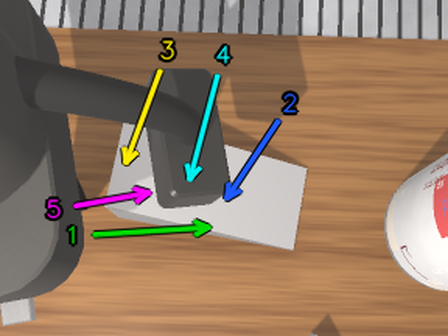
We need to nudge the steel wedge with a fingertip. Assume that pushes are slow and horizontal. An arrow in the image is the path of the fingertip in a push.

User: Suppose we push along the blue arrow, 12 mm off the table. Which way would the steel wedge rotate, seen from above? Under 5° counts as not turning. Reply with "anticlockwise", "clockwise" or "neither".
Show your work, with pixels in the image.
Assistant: The push goes from (278, 121) to (227, 198).
In the image, it goes mostly down.
The center of mass is at (186, 183).
The push's line passes right of the center of mass.
Pushing down, right of the center of mass, turns it clockwise.
Answer: clockwise
